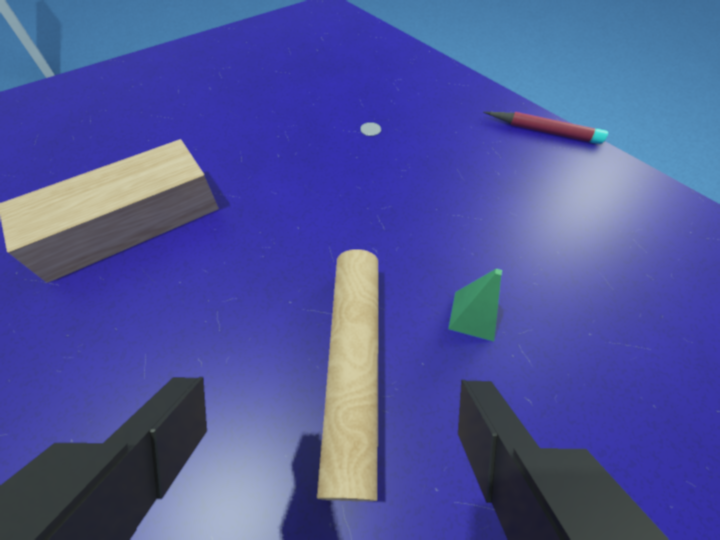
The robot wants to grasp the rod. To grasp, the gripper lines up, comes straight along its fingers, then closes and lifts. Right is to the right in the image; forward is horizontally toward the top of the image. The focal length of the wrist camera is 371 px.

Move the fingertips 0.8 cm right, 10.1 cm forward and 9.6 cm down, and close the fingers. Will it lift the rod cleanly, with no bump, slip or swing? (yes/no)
yes

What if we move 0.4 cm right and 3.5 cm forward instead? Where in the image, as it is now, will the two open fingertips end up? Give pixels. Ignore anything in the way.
(233, 322) and (456, 325)

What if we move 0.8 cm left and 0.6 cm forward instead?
(188, 389) and (436, 392)

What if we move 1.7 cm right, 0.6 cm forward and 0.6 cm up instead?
(247, 385) and (503, 388)

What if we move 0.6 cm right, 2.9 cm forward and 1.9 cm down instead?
(247, 352) and (454, 354)

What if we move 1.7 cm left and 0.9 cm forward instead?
(169, 381) and (414, 383)

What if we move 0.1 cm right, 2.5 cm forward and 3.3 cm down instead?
(242, 370) and (439, 372)

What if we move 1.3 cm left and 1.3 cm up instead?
(158, 393) and (432, 397)

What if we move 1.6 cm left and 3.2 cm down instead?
(194, 422) and (409, 424)
